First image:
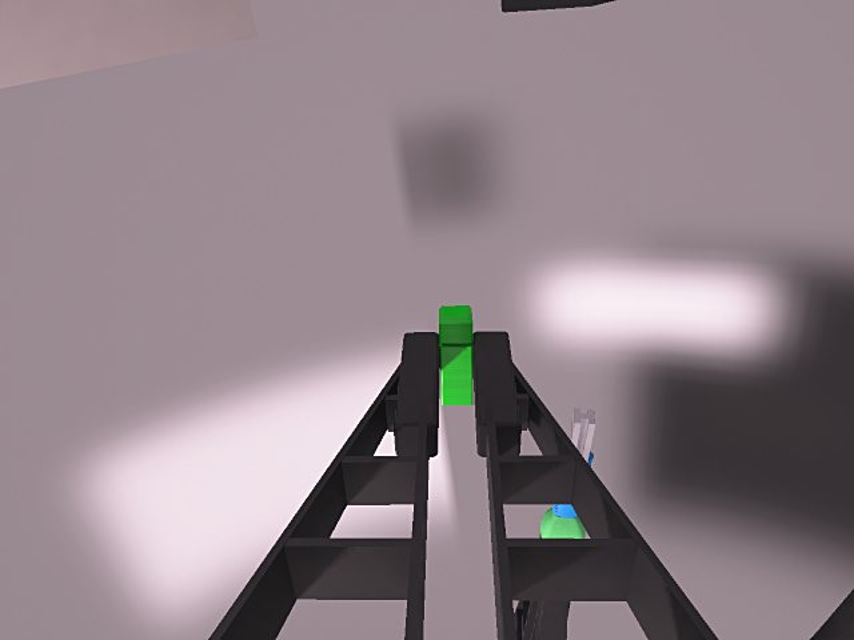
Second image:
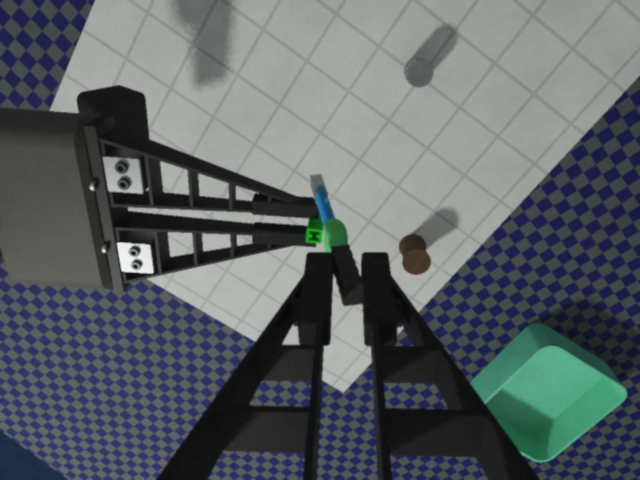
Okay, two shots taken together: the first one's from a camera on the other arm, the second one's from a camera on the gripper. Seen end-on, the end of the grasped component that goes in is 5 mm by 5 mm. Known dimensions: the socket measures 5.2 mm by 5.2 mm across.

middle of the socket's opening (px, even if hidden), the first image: [456, 396]
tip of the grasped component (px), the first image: [584, 415]
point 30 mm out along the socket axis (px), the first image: [458, 485]
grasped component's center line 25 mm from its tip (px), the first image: [573, 475]
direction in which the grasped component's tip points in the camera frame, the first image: [-0.04, -0.75, -0.66]
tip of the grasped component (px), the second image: [315, 179]
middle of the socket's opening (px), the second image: [314, 236]
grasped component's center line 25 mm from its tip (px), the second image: [324, 205]
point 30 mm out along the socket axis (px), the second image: [309, 270]
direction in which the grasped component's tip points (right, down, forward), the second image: [-0.14, -0.51, 0.85]
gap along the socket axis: 5.8 mm
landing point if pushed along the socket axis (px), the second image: [316, 174]
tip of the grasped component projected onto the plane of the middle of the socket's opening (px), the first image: [586, 397]

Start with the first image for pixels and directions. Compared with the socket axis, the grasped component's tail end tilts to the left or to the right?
left

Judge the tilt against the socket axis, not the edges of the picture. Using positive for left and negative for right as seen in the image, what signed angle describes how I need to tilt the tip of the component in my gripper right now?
2°

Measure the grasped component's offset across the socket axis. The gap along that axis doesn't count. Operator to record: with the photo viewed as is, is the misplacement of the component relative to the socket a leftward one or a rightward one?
Rightward

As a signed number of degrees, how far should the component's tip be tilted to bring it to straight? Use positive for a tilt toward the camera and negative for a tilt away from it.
-11°
